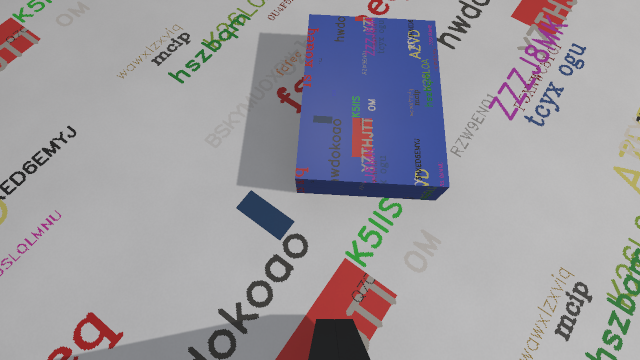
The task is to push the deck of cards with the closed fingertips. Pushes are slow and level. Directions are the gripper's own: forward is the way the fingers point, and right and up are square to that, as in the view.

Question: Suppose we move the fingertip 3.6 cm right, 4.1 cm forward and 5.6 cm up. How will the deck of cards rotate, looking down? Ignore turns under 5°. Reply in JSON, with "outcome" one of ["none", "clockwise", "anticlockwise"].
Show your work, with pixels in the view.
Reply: The push goes from [333, 337] to [415, 160].
In the view, it goes mostly up.
The center of mass is at [369, 102]. Projected to the push's height, it's at [368, 106].
The push's line passes right of the center of mass.
Pushing up, right of the center of mass, turns it counterclockwise.
Answer: {"outcome": "anticlockwise"}
